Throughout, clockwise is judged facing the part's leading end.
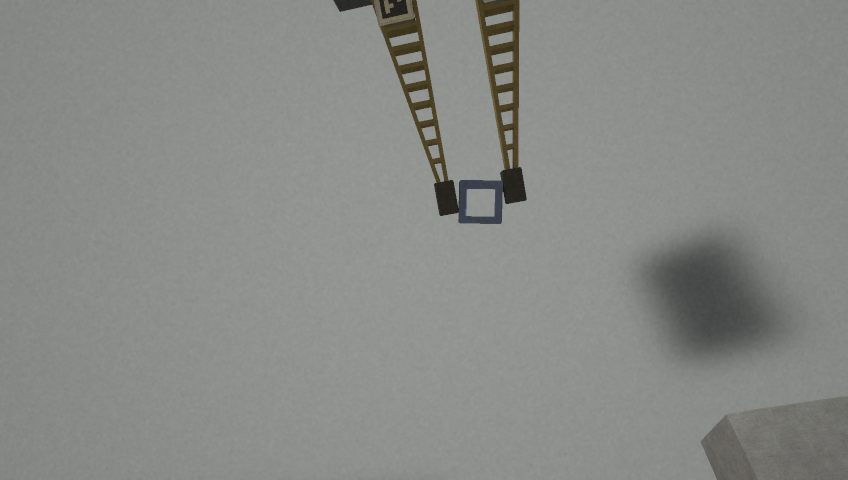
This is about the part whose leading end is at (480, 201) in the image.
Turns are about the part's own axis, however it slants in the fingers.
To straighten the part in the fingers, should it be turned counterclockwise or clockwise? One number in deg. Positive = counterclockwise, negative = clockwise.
12
